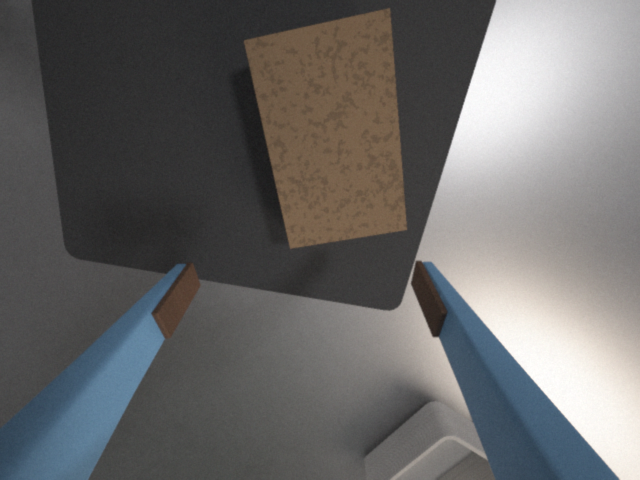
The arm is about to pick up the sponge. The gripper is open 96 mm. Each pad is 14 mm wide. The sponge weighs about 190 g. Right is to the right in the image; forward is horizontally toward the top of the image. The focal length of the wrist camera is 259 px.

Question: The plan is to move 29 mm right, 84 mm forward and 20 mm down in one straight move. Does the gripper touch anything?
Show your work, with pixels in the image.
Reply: Path of the gripper's tip: (304, 272) to (374, 68)
Height above the table: 74 mm to 54 mm
Nothing is in the way.
Answer: No
